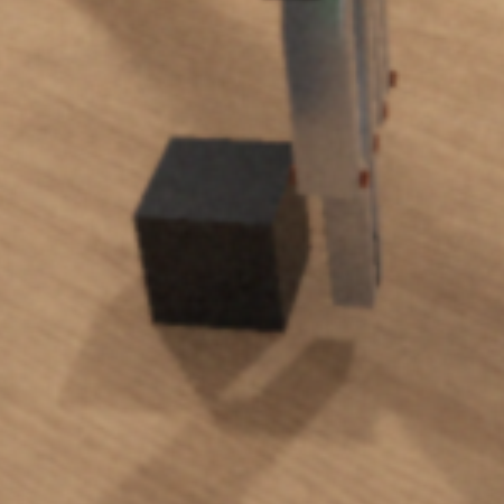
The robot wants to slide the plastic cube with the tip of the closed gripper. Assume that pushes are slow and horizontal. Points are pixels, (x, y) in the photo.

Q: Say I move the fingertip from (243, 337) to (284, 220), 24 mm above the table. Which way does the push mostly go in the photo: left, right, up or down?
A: up

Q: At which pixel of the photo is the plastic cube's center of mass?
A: (227, 233)

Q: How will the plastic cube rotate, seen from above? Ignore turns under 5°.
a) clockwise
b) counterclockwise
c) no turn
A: b
